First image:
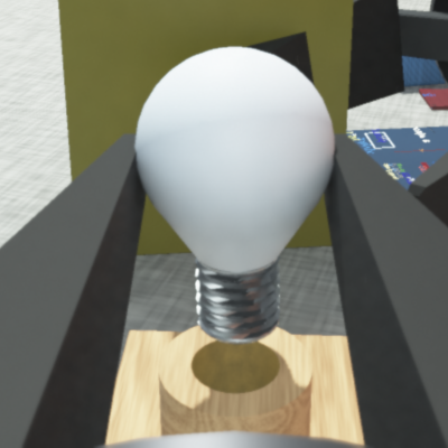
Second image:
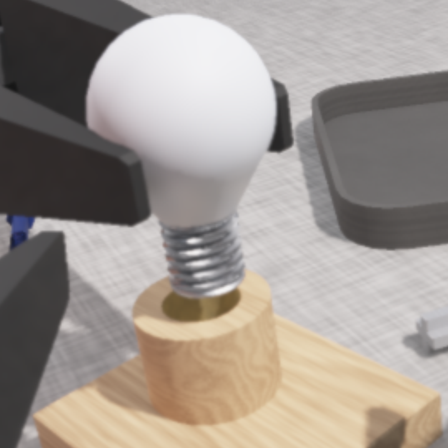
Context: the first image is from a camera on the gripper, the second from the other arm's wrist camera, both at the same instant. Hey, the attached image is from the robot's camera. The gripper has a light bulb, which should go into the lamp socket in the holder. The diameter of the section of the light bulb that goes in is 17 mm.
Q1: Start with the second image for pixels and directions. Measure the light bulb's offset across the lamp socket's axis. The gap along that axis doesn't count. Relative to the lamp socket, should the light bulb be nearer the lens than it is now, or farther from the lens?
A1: Farther
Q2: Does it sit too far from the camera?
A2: No.
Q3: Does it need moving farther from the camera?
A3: Yes.
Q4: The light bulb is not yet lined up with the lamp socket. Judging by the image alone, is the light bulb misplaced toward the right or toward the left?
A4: Toward the right
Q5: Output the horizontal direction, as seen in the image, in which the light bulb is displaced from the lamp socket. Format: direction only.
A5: right
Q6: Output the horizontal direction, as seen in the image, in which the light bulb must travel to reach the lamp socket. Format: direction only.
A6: left
